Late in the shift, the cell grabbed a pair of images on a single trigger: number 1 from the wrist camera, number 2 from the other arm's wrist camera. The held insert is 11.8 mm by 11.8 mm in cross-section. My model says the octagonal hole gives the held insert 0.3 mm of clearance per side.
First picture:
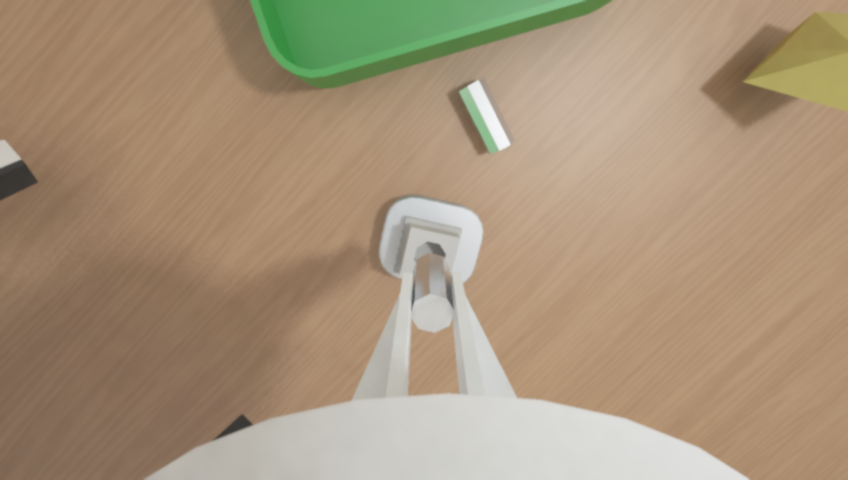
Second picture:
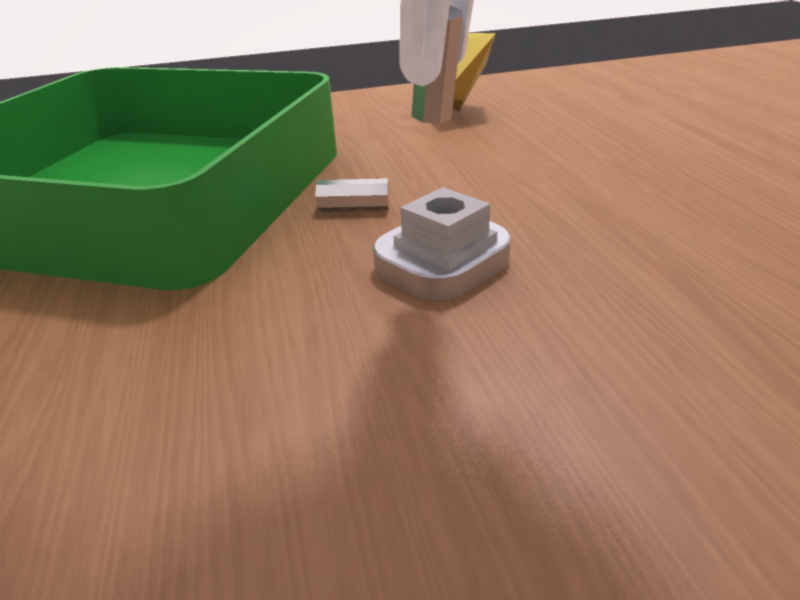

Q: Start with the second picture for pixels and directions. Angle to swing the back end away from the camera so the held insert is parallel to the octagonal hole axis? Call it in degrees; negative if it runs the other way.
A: +9

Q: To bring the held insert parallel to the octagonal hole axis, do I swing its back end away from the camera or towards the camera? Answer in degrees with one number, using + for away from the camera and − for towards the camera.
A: +9

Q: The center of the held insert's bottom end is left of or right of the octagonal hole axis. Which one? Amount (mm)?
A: 4.1 mm left

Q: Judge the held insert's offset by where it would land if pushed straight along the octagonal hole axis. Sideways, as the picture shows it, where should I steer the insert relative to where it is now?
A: Further right

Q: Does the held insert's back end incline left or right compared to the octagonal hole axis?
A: Right

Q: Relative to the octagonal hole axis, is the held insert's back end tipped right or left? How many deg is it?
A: 6 degrees right
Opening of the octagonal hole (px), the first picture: (429, 257)
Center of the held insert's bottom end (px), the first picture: (431, 269)
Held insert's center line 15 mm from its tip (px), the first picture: (431, 290)
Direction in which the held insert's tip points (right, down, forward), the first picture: [0.00, -0.38, 0.93]
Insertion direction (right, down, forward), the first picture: [-0.08, -0.22, 0.97]
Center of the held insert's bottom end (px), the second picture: (431, 114)
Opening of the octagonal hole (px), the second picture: (445, 205)
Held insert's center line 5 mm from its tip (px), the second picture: (432, 98)
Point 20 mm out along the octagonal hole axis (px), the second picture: (445, 145)
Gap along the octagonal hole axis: 30.0 mm
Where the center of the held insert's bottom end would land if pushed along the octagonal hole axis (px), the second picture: (432, 206)
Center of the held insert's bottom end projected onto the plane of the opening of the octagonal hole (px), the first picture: (424, 249)

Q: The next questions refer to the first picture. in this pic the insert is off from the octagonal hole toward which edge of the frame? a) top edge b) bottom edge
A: a

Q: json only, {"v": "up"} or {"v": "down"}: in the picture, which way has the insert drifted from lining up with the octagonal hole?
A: {"v": "up"}

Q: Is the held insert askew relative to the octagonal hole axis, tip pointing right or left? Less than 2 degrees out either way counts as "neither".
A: Right
